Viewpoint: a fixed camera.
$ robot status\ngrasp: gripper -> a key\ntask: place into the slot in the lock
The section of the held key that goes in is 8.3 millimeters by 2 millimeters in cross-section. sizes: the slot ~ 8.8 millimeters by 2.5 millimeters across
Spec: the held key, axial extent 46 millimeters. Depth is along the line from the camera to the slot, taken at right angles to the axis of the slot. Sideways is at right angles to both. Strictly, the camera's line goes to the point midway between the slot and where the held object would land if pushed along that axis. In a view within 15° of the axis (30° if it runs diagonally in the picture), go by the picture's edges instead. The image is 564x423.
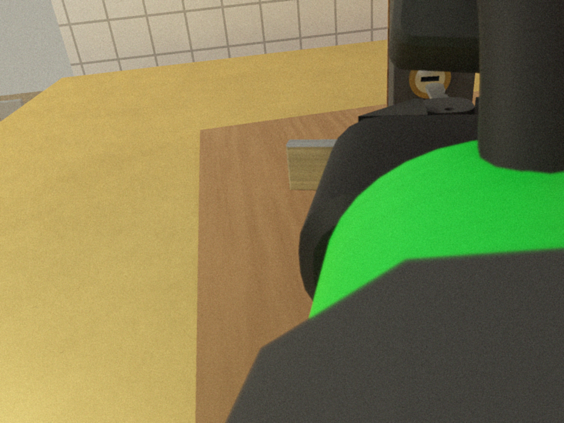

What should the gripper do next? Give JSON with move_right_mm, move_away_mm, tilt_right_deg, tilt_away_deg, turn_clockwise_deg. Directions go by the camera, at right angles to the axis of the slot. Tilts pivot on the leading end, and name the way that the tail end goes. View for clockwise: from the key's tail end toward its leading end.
{"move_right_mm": -0.1, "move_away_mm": 0.0, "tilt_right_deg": 0, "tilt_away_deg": 0, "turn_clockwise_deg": 0}
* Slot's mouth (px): (429, 78)
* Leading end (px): (433, 85)
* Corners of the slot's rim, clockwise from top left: (420, 76), (439, 75), (439, 80), (420, 82)
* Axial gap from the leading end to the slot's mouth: 11.9 mm
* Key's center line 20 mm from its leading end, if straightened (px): (440, 97)
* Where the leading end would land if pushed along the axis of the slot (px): (430, 78)
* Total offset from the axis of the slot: 0.1 mm
